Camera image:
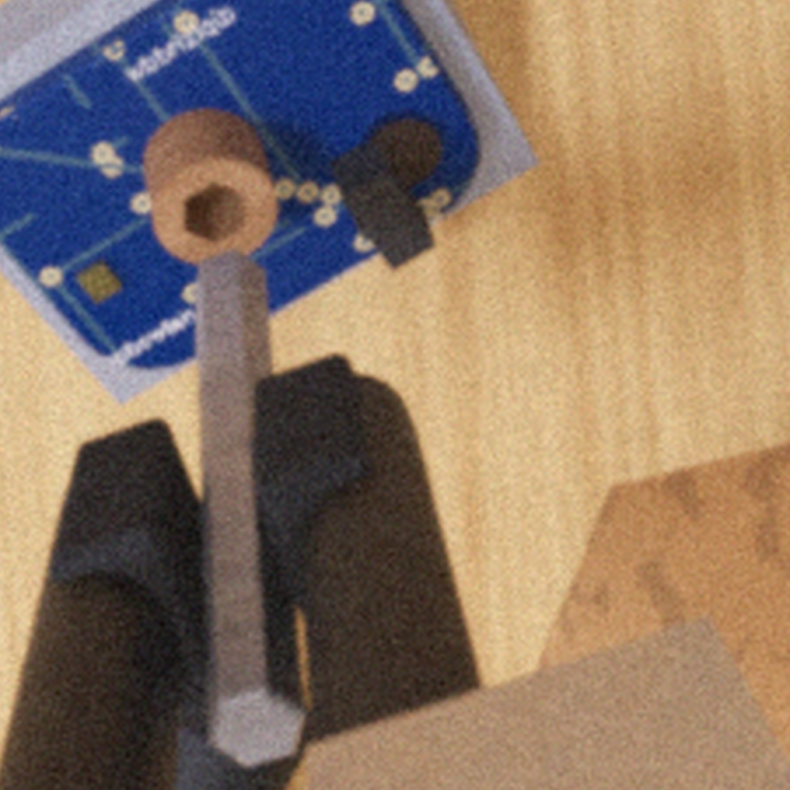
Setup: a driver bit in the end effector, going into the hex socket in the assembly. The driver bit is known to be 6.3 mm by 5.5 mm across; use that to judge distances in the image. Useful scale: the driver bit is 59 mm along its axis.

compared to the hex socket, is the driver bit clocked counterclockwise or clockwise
clockwise

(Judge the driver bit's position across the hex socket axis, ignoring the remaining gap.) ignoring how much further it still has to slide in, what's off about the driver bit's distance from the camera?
it's too close

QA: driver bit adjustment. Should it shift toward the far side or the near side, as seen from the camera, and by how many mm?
Far side, 4 mm

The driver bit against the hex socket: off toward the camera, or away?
toward the camera

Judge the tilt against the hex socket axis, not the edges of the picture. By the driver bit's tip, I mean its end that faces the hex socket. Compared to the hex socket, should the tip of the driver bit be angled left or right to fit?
Left.

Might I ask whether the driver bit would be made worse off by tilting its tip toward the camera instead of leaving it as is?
No

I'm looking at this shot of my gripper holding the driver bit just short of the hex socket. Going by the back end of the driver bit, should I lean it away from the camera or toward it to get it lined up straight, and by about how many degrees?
Away from the camera, 9°

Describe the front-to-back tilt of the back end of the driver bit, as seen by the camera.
Leaning toward the camera
